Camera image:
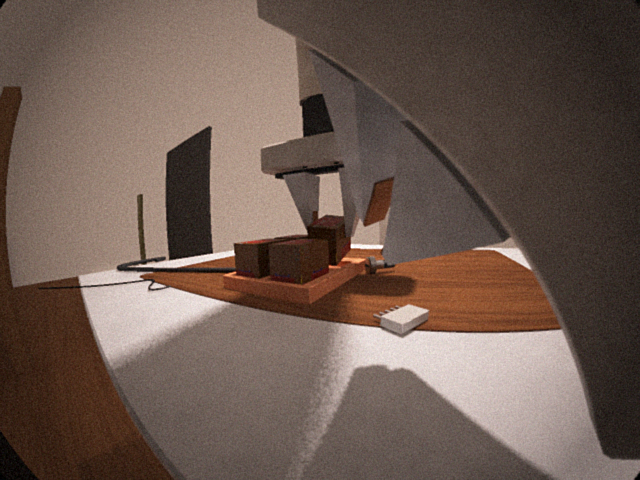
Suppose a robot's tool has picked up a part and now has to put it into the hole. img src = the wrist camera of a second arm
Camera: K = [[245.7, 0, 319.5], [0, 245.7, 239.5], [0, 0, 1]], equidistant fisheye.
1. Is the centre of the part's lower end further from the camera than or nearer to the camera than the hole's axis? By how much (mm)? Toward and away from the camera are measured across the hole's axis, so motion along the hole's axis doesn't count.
Unclear from this view: somewhere between 14 mm nearer and 11 mm further. A closer look or another angle would help.

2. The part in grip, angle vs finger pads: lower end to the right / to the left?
left

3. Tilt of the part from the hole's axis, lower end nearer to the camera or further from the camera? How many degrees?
further, 14.9°

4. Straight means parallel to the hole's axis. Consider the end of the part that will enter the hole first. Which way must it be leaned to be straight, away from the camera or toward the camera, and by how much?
Toward the camera, 14.9°

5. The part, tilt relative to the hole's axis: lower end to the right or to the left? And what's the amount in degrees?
left, 1.5°

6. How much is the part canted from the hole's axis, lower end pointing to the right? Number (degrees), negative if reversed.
-1.5

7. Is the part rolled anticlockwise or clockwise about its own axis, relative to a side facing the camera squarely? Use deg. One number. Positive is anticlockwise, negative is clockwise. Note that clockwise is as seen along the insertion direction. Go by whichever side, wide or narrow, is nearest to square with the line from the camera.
-21.8

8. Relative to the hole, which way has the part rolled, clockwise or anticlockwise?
anticlockwise

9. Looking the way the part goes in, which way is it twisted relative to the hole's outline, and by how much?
Counterclockwise, 4.2°

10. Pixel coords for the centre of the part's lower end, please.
[330, 255]

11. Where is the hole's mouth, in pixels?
[331, 262]

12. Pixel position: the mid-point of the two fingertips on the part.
[331, 237]

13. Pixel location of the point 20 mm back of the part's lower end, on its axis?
[330, 238]

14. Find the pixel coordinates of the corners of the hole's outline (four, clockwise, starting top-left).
[305, 266], [328, 258], [354, 259], [335, 268]

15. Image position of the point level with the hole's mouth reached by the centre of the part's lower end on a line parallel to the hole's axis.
[331, 263]

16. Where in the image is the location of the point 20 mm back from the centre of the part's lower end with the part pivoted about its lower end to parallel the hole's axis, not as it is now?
[330, 237]
